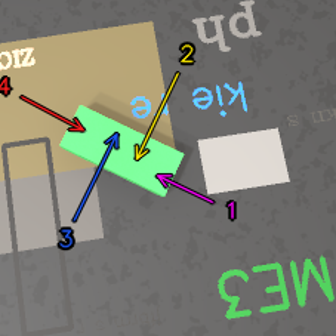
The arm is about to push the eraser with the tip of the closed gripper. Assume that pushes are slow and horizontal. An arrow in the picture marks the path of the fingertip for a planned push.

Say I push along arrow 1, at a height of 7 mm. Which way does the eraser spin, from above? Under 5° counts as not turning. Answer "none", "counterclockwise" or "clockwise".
none
